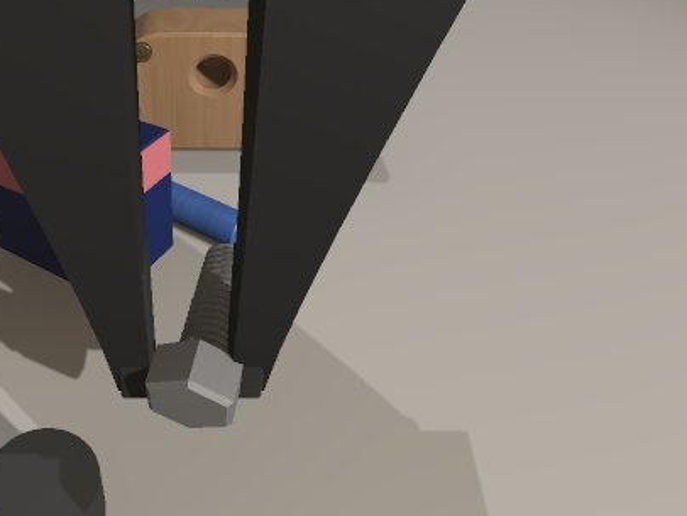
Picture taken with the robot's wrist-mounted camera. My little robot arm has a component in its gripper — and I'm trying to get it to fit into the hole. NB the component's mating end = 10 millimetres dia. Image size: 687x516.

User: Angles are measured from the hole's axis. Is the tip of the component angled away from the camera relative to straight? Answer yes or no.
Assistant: no
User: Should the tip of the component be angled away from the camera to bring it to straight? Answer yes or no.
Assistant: yes
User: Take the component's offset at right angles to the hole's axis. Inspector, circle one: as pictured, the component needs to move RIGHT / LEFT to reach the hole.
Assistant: Left
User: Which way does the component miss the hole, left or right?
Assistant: right
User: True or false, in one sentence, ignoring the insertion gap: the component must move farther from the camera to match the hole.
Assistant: False, it must not move farther from the camera.
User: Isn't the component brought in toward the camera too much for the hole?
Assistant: No
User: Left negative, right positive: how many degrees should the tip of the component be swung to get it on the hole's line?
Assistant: -14.2°
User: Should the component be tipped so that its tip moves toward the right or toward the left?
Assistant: Its tip should move toward the left.
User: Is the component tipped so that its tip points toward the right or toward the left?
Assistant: Its tip points toward the right.
